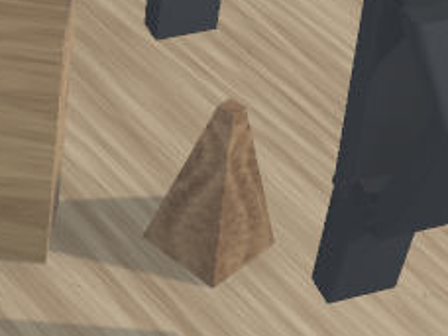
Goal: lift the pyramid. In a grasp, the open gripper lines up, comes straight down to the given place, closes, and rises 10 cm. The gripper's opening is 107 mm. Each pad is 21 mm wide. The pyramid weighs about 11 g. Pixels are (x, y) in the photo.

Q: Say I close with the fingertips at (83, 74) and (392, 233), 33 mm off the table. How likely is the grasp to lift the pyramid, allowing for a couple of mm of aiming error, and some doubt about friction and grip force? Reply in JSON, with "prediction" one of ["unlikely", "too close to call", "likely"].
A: {"prediction": "likely"}
